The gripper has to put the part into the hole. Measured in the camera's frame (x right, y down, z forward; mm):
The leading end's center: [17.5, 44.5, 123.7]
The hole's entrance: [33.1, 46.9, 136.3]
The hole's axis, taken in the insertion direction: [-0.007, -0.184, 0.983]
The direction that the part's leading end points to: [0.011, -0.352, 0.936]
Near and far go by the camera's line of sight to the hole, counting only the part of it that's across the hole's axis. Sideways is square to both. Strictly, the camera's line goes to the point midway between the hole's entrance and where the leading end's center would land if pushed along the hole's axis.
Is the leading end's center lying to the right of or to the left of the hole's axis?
left

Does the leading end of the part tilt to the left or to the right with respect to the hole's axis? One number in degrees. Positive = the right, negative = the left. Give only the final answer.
4

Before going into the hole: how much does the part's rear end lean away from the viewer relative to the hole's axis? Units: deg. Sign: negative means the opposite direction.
9

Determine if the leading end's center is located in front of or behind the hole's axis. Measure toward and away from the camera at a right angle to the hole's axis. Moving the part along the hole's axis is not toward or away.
in front
